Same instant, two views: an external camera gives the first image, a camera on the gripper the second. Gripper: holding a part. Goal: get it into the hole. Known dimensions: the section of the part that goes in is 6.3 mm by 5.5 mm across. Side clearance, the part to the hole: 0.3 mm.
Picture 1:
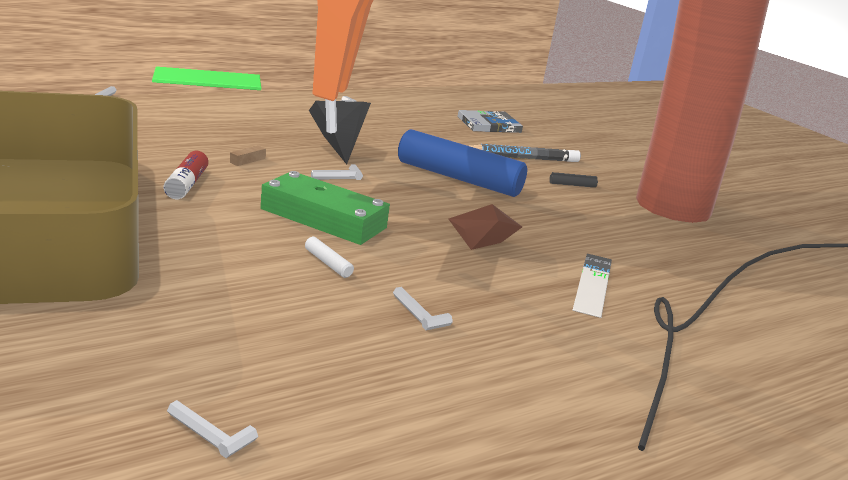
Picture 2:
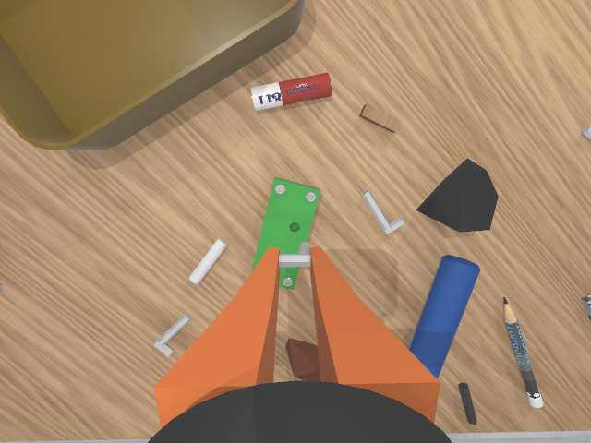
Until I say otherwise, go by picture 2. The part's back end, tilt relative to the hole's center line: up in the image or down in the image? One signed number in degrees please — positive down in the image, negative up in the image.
-6
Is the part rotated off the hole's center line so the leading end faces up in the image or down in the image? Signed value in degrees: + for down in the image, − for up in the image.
+6
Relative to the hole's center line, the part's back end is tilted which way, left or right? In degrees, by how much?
Left, 5°
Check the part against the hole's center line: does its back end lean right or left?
Left
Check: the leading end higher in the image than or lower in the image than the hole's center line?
Lower
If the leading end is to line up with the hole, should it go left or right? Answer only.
Left
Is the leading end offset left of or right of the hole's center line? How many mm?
Right, 5 mm
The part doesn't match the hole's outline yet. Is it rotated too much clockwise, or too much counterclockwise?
It's rotated too much counterclockwise.
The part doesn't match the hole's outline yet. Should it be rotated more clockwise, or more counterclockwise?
It should be rotated more clockwise.
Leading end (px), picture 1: (331, 131)
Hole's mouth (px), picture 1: (320, 188)
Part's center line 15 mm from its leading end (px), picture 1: (331, 108)
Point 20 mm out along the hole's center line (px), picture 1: (323, 157)
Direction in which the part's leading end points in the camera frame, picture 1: [-0.02, 0.88, 0.48]
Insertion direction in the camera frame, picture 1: [-0.14, 0.89, 0.43]
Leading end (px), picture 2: (304, 246)
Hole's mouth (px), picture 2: (294, 227)
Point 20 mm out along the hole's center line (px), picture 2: (295, 235)
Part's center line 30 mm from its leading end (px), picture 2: (303, 258)
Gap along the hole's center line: 36 mm
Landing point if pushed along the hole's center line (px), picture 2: (301, 231)
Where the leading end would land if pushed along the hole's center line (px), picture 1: (326, 186)
